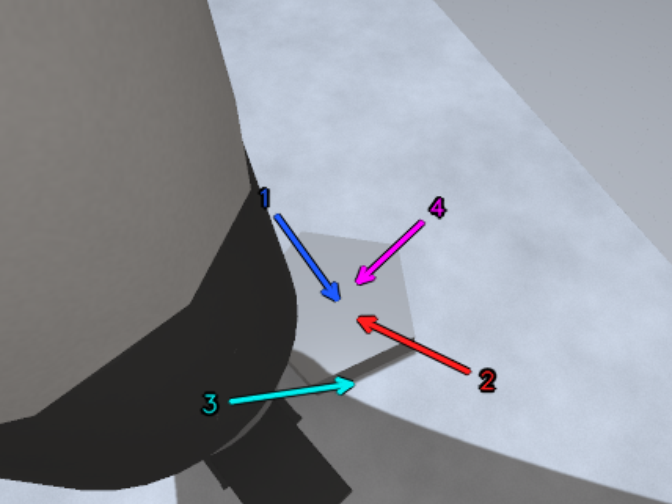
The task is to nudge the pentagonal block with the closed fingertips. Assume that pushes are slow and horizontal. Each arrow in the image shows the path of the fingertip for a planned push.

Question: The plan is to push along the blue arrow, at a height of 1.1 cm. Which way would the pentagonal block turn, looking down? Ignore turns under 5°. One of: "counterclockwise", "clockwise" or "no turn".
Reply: clockwise
